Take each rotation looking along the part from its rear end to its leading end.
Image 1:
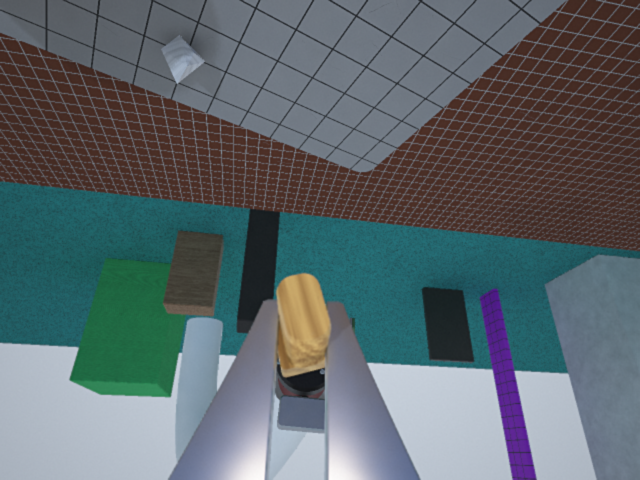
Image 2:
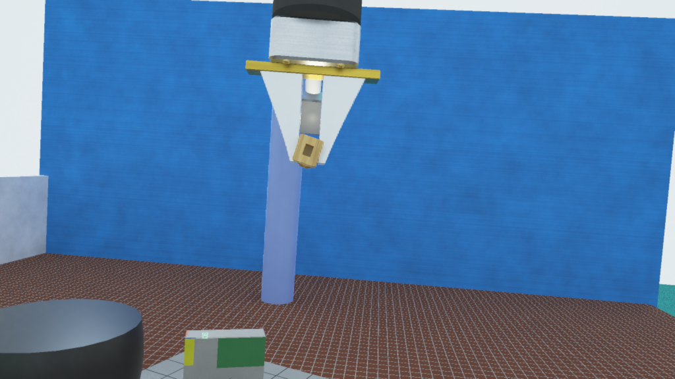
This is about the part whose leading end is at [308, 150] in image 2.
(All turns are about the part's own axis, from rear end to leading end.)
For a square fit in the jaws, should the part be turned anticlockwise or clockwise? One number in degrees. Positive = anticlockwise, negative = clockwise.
-15

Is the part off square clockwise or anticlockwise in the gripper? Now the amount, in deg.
Anticlockwise, 15 degrees
